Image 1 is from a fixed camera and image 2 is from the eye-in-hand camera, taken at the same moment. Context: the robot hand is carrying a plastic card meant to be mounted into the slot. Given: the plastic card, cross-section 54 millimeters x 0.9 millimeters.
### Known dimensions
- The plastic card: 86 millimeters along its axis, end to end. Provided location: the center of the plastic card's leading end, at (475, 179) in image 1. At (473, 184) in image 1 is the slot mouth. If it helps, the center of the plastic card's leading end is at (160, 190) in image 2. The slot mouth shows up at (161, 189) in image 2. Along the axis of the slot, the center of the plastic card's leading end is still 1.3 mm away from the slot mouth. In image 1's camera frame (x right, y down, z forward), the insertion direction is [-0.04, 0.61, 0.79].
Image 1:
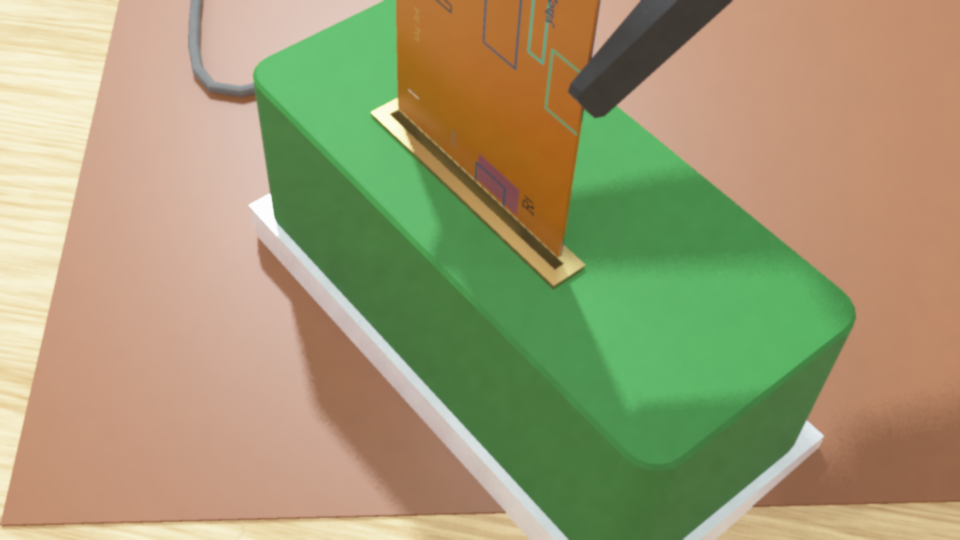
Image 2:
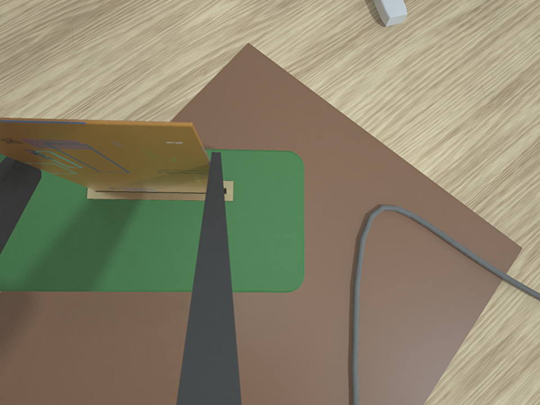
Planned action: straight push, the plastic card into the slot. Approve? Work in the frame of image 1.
Yes. It's lined up and straight, so guide it straight in.
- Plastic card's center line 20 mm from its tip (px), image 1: (479, 112)
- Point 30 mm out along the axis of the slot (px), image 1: (478, 81)
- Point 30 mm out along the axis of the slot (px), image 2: (140, 175)
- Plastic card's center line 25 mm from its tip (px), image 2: (143, 179)
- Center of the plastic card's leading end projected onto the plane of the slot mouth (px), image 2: (161, 191)
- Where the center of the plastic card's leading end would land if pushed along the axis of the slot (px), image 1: (475, 183)
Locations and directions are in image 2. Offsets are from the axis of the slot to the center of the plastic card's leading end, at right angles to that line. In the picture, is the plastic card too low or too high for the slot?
It's too low in the picture.
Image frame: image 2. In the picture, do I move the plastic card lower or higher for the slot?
Move it higher in the picture.
